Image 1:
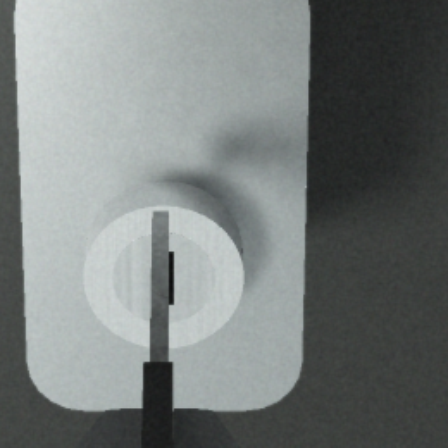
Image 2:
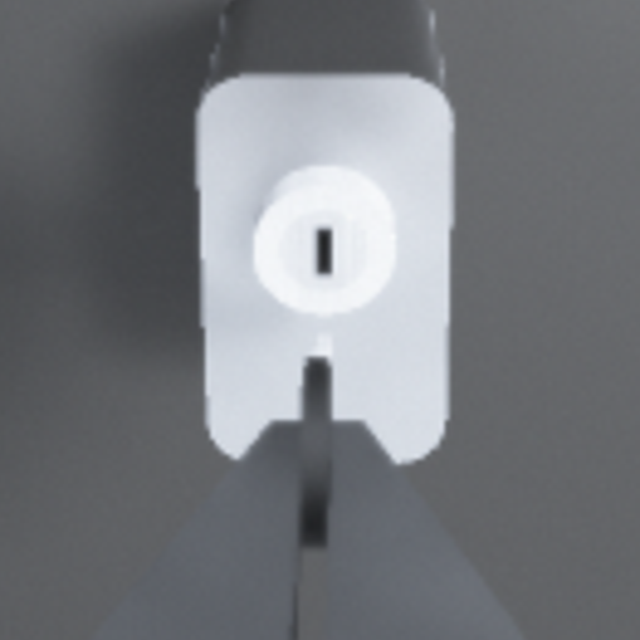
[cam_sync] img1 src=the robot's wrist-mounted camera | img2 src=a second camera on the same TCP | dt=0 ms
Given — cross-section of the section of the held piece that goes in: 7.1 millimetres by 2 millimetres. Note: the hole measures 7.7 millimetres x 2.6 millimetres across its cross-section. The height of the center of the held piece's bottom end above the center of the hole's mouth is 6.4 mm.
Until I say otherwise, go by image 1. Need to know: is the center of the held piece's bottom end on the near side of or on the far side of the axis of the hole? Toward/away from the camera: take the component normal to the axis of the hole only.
near side
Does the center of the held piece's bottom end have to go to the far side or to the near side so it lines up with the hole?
far side
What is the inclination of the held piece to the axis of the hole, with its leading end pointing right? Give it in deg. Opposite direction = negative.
-1
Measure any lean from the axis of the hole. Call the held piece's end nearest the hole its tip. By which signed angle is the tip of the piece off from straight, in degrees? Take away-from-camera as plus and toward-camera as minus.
-14°
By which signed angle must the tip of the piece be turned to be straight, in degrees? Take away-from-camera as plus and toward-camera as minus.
+14°
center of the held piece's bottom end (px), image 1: [160, 218]
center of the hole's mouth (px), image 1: [163, 278]
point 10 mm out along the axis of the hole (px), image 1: [162, 319]
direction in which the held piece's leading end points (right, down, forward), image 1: [-0.01, -0.53, 0.85]
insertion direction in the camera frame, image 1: [0.00, -0.31, 0.95]
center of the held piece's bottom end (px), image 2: [325, 347]
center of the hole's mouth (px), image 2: [324, 251]
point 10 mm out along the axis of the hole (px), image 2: [323, 285]
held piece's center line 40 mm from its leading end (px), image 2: [316, 454]
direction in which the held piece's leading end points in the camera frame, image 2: [0.01, -0.08, 1.00]
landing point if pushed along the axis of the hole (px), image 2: [325, 324]
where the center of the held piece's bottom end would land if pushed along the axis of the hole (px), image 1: [161, 194]
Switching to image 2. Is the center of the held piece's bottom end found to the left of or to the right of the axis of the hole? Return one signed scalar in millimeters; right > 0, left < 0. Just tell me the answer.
+0.5
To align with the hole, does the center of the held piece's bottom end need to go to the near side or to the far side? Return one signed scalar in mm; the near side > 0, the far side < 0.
+11.9
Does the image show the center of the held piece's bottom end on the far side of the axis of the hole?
yes
